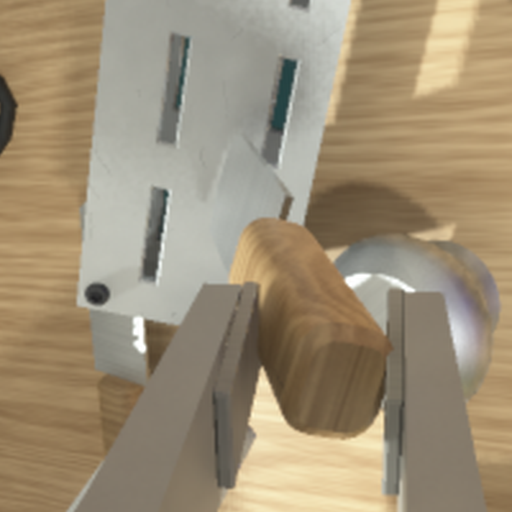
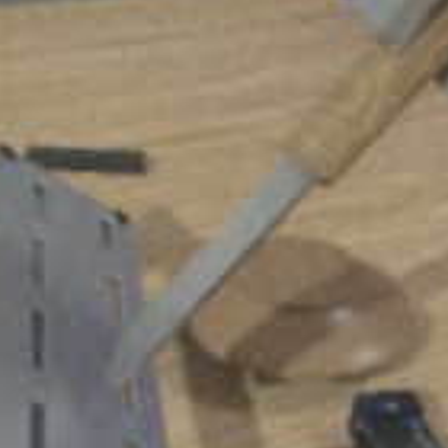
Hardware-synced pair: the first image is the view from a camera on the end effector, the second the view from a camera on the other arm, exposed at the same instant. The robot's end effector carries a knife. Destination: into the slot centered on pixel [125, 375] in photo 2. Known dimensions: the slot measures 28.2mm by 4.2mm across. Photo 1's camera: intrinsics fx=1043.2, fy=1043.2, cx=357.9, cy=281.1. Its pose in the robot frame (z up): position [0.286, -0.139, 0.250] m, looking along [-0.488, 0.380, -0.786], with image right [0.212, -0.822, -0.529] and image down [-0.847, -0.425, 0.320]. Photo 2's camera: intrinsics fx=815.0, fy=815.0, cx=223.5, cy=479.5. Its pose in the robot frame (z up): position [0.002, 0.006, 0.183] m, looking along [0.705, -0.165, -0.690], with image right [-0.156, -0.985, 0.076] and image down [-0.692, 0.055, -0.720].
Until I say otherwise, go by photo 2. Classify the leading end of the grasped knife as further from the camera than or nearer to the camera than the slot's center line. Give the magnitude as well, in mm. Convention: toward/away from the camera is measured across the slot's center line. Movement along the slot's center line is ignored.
19.3 mm nearer

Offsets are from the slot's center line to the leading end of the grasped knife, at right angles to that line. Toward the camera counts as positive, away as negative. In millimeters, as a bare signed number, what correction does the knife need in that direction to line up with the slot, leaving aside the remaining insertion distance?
-19.3

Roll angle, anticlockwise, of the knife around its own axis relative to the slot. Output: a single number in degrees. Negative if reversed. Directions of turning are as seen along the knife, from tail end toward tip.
-7

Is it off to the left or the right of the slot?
left

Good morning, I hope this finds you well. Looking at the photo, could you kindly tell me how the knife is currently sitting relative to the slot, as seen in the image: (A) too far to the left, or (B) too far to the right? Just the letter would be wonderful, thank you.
A

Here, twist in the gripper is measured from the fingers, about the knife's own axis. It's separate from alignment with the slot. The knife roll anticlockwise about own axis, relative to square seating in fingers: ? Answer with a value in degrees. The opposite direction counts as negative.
-16

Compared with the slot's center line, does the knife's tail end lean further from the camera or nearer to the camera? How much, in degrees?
17° further

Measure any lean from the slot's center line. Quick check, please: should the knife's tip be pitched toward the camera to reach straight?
No

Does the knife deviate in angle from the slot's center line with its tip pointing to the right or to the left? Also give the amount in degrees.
7° left

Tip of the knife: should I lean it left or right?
Right.
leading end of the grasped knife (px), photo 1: (222, 175)
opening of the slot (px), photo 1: (279, 113)
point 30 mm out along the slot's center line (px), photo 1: (267, 161)
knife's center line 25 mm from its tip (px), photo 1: (236, 200)
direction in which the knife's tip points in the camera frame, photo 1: [-0.25, -0.32, 0.91]
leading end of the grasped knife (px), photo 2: (107, 378)
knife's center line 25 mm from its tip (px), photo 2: (173, 307)
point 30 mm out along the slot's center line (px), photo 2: (183, 295)
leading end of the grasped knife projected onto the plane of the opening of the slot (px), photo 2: (94, 396)
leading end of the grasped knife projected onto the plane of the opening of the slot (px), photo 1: (226, 164)
